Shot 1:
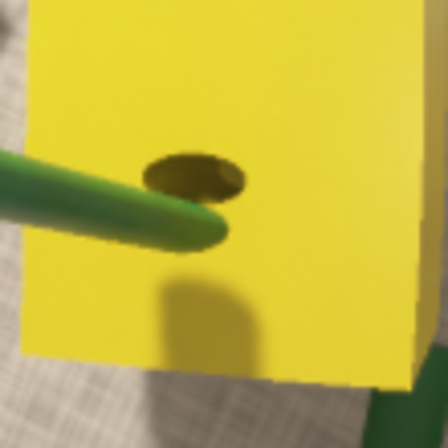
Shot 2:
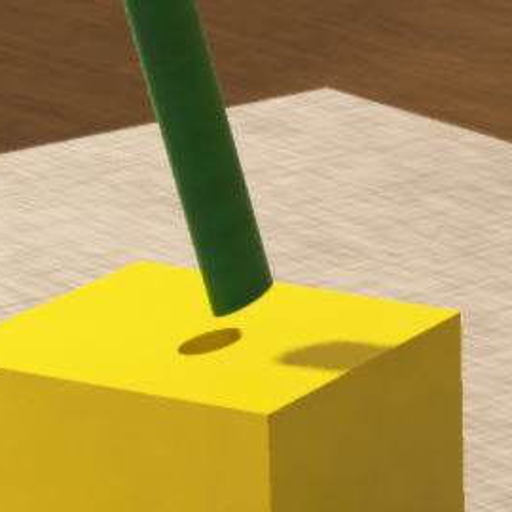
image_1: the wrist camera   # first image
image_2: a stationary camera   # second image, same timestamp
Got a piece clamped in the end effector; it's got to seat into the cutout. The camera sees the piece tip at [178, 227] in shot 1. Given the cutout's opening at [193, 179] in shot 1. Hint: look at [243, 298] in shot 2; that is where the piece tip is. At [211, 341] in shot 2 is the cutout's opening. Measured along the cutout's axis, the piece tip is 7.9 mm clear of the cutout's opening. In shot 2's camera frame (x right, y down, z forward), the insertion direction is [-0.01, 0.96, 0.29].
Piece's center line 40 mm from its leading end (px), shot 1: [15, 189]
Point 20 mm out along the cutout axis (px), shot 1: [149, 186]
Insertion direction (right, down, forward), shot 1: [0.45, 0.01, 0.89]
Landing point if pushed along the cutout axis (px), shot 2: [244, 346]
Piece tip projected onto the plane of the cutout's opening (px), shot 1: [194, 223]
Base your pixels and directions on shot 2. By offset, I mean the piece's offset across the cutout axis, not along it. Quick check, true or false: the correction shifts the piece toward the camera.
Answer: False
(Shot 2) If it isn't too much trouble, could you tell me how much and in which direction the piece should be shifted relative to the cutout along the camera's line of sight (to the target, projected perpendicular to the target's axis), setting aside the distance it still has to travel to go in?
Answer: 3.1 mm away from the camera
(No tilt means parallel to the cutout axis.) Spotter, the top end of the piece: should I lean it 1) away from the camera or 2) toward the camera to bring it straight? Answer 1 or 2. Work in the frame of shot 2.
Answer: 1
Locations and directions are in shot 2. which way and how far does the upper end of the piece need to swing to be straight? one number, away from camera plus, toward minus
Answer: +2°
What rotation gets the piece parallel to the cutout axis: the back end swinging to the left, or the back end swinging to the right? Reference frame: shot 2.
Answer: Right
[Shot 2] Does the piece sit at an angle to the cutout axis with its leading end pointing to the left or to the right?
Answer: Right
